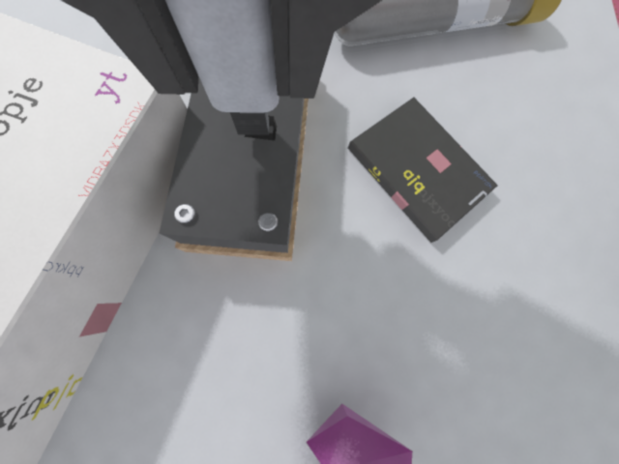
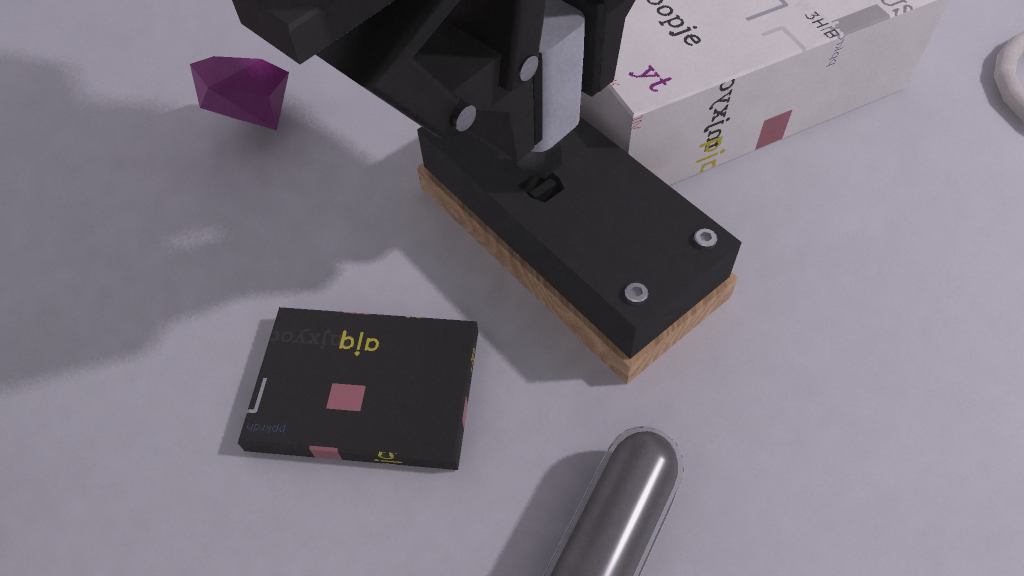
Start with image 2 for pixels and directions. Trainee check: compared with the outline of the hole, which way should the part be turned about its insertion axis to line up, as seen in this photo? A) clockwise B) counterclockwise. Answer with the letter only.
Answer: A
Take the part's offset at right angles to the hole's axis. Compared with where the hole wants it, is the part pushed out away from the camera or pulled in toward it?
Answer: Pushed out
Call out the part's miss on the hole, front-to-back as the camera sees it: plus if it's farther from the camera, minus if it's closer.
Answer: +3 mm
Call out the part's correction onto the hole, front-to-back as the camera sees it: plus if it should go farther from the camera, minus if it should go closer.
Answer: -3 mm
